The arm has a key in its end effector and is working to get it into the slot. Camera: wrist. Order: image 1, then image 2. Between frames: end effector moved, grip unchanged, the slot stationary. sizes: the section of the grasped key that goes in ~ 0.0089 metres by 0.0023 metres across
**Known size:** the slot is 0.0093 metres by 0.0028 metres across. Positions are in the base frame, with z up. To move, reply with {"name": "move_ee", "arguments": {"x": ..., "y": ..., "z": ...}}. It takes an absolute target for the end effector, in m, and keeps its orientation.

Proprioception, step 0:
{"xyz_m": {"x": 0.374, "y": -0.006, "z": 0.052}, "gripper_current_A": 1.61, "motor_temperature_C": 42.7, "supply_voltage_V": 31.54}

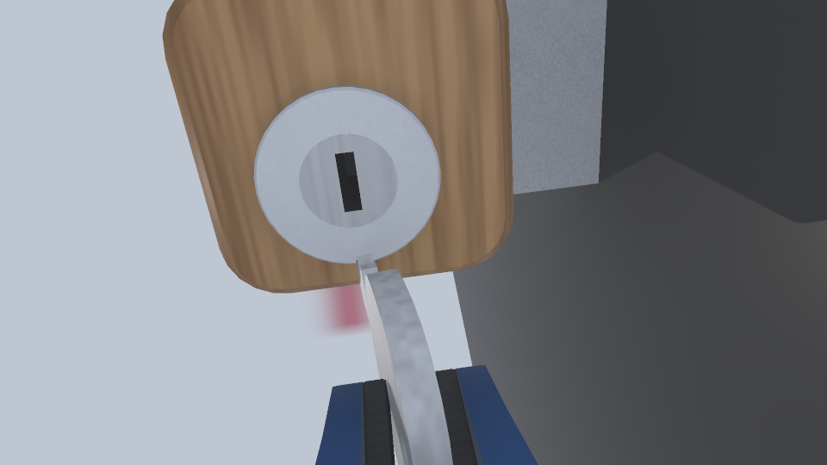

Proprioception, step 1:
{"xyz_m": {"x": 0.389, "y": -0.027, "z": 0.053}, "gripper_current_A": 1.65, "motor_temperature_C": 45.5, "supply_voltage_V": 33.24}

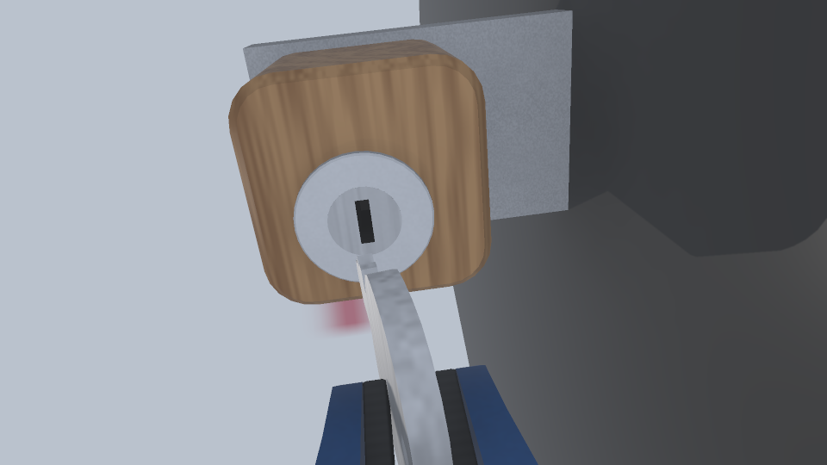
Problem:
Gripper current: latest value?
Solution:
1.65 A

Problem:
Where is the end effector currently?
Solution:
{"x": 0.389, "y": -0.027, "z": 0.053}

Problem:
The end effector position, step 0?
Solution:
{"x": 0.374, "y": -0.006, "z": 0.052}
